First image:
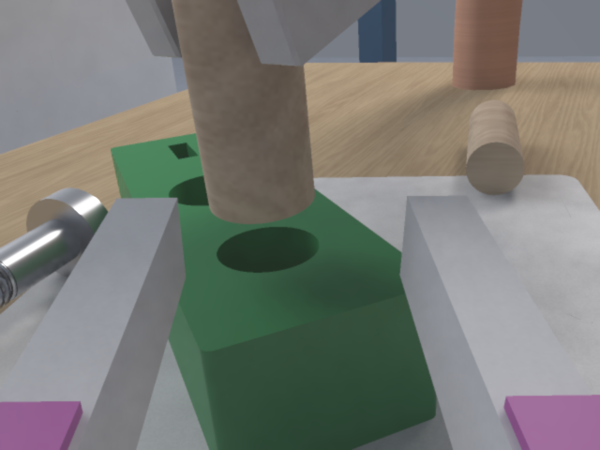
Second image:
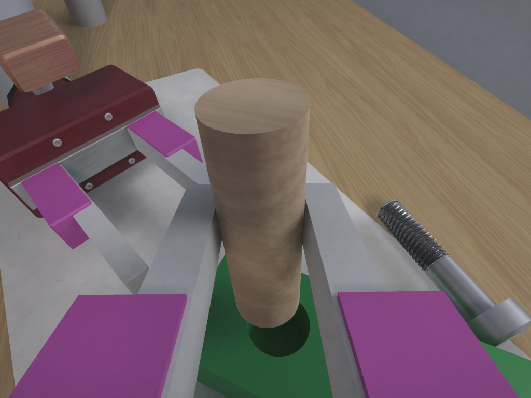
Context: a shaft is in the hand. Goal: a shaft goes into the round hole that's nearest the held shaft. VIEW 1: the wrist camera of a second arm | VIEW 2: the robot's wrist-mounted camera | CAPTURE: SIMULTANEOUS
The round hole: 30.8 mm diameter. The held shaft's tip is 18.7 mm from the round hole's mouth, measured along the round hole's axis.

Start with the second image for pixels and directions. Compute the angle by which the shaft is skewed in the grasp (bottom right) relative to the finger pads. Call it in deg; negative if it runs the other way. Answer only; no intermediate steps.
3
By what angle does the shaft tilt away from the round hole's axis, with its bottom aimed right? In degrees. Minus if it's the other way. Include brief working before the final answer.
Bottom at (267, 296)
50 mm back along its center line: (261, 223)
If it were straight, that would be at (268, 231)
The difference has a component of 7.6 px left
At about 2.88 px/mm, that's 7.6 / 2.88 = 2.6 mm
Its tail end leans asin(2.6 / 50) = 3° that way, so its bottom points right
So: 3
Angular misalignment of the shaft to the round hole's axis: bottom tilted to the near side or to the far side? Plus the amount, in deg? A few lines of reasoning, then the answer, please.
Bottom at (267, 296)
50 mm back along its center line: (261, 223)
If it were straight, that would be at (268, 231)
The difference has a component of 7.7 px to the far side
At about 2.31 px/mm, that's 7.7 / 2.31 = 3.3 mm
Its tail end leans asin(3.3 / 50) = 4° that way, so its bottom points to the near side
So: Near side, 4°
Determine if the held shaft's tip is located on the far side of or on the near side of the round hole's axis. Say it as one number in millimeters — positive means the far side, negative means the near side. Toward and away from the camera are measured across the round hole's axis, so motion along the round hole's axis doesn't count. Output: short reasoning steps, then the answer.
The second image: bottom at (267, 296), round hole at (278, 323)
The first image: bottom at (262, 198), round hole at (268, 247)
Let g be the gap along the axis, d the offset away from the second image's camera, and s the offset to the right in the second image
s ≈ -5.8 mm
In the second image it looks 10.7 mm out along the axis: 0.36 g + 0.93 d + 0.04 s = 10.7
In the first image it looks 13.7 mm out along the axis: 0.9 g - 0.26 d + 0.35 s = 13.7
Solving: g = 18.8 mm, d = 4.5 mm
So: 4.5
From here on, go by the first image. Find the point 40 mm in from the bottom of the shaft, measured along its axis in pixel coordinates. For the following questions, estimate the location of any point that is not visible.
(242, 50)
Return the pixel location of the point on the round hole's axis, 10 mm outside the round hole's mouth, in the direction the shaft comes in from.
(264, 217)
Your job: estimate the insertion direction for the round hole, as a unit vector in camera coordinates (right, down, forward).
[0.08, 0.91, 0.40]
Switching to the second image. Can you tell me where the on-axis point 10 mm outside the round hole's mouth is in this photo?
(279, 315)
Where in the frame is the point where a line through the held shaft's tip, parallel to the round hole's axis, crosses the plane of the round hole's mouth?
(267, 313)
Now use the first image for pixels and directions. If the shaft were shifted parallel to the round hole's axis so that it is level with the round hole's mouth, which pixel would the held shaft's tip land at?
(268, 258)
